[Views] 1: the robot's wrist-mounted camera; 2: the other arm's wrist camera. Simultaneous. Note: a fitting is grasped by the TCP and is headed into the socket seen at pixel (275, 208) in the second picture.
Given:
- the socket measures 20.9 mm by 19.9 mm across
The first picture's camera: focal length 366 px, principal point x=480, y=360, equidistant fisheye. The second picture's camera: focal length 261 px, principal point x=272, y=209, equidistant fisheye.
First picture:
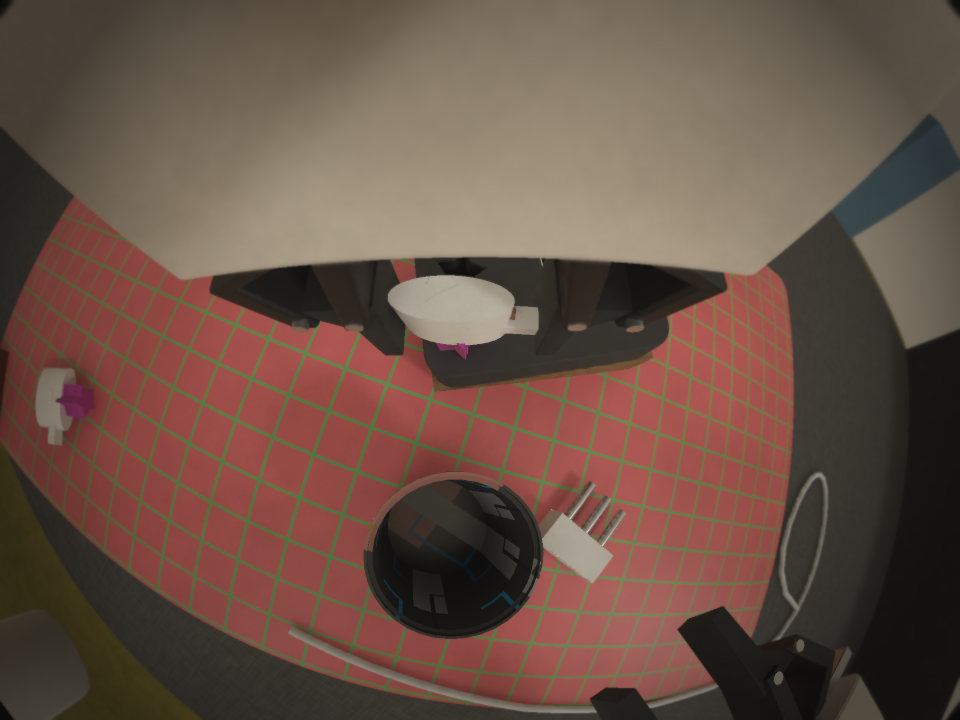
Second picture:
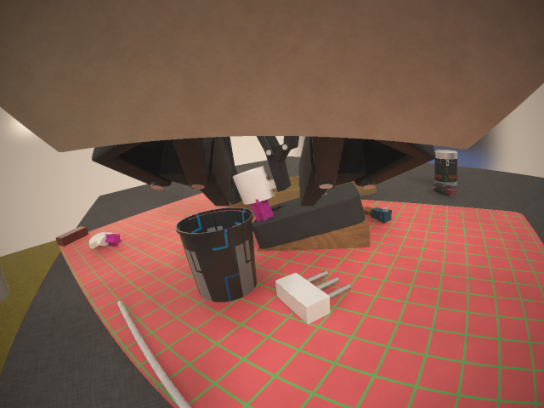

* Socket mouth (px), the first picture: x=459, y=271
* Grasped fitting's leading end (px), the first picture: x=459, y=338
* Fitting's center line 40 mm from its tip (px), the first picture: x=452, y=307
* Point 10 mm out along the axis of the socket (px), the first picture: x=458, y=260
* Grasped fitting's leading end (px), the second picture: x=265, y=217
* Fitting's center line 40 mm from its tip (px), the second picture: x=250, y=179
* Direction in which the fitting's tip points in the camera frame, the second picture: [0.35, 0.90, 0.27]
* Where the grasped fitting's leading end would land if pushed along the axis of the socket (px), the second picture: x=266, y=218
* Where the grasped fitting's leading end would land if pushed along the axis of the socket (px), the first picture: x=459, y=339

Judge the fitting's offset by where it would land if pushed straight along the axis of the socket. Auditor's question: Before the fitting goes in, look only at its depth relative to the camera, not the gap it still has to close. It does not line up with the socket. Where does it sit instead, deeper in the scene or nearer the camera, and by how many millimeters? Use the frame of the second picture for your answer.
Nearer the camera, 27.1 mm

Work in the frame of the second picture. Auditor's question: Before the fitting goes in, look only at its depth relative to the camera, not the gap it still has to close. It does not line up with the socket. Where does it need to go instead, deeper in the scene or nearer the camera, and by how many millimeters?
Deeper in the scene, 27.1 mm

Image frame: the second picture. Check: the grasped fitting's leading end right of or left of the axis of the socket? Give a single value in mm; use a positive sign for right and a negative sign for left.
-12.4

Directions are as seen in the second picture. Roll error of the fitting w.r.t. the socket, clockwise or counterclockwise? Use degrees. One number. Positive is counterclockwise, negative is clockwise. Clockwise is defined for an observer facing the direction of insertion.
-12

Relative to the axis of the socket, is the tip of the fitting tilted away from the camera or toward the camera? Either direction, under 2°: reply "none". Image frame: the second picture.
Away

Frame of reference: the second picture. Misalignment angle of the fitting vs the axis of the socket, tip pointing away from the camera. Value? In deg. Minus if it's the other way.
4

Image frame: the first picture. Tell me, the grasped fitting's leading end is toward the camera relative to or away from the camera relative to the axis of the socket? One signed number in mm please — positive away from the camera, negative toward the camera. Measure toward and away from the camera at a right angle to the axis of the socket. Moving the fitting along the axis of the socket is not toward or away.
-29.5
